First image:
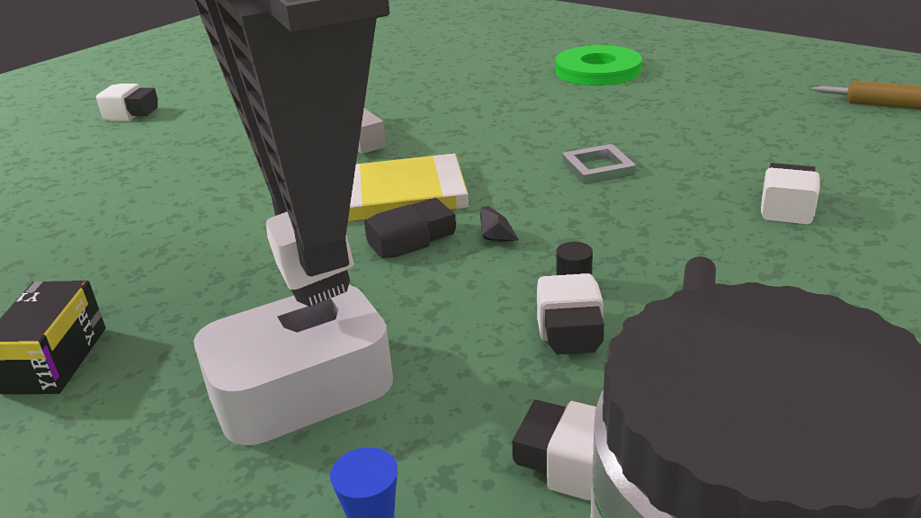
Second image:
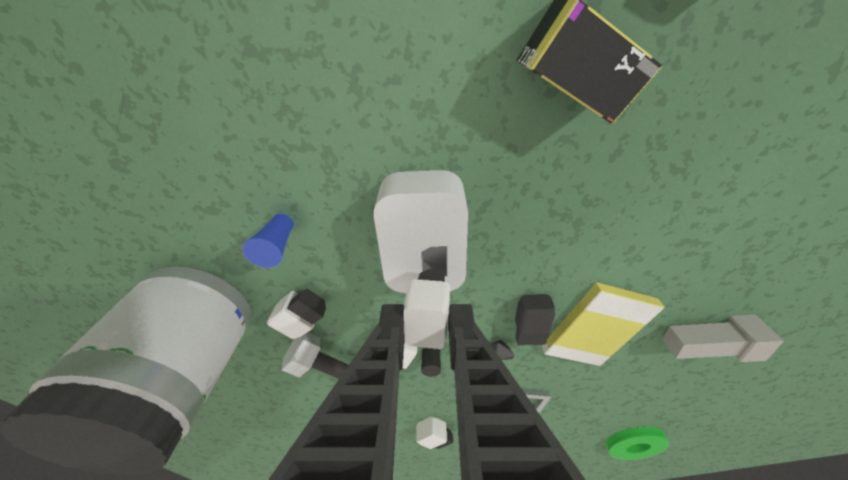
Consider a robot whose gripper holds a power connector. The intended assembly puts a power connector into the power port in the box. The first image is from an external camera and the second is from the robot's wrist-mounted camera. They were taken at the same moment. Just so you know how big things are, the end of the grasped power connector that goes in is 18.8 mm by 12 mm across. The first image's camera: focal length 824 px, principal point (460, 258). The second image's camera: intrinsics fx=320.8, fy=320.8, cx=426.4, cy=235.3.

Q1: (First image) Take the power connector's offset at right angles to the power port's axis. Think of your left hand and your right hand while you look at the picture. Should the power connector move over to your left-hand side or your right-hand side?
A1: It should move over to the left-hand side.
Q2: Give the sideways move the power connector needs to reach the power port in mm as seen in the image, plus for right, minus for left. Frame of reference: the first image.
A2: -6 mm
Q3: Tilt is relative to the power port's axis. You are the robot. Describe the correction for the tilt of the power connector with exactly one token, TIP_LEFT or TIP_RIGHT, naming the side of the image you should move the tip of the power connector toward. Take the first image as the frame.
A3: TIP_LEFT
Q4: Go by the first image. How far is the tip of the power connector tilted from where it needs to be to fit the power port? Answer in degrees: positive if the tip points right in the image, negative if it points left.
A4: +5°
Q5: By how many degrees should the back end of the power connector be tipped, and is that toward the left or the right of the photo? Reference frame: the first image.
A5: 5°, toward the right.
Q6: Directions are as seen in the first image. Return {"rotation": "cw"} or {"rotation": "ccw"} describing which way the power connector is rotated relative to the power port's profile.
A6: {"rotation": "cw"}
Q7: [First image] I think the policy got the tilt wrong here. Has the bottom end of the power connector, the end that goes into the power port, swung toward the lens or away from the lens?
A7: away
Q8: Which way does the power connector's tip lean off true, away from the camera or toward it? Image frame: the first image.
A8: Away
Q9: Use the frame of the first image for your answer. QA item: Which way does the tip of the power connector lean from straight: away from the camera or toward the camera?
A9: The tip leans 8° away from the camera.
